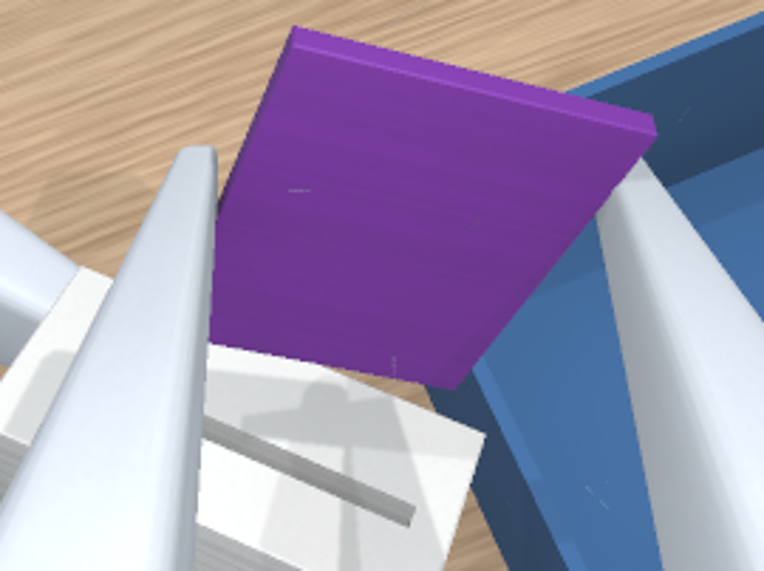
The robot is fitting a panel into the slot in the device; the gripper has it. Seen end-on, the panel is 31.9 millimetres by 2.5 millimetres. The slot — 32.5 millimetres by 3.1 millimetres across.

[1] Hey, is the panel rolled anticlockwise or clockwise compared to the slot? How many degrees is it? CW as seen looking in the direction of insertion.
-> anticlockwise, 21°

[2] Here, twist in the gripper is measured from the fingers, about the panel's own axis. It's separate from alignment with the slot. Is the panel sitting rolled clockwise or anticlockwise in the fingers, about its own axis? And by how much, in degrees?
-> clockwise, 1°

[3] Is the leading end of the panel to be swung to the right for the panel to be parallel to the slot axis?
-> yes

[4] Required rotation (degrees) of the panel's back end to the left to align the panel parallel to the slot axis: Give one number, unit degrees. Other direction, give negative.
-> 10

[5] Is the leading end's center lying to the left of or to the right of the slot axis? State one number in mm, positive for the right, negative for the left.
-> 0

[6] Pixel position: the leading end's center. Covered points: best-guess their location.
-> (313, 354)

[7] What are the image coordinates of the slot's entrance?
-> (284, 461)

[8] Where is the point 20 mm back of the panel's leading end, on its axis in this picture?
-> (380, 245)

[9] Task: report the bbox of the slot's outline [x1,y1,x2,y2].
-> [156, 398, 416, 528]

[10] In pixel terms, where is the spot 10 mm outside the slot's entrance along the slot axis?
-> (296, 417)

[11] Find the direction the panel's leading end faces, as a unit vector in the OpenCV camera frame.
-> [-0.29, 0.65, 0.70]

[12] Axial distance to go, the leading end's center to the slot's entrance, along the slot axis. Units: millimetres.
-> 22 mm

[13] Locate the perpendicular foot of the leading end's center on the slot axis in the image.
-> (312, 355)

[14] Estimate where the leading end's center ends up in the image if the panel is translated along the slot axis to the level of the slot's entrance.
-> (285, 461)

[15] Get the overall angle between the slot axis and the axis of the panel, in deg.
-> 10°
